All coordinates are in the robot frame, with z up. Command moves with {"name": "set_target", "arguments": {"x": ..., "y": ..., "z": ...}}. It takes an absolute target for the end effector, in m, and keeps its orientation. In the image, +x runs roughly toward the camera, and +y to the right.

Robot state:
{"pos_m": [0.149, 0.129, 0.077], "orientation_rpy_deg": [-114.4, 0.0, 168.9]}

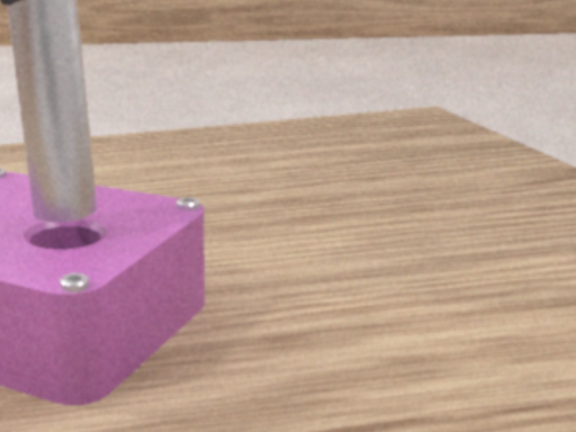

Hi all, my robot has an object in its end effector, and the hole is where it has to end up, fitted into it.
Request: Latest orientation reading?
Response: [-114.4, 0.0, 168.9]
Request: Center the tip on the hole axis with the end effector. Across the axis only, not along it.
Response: {"name": "set_target", "arguments": {"x": 0.149, "y": 0.129, "z": 0.077}}
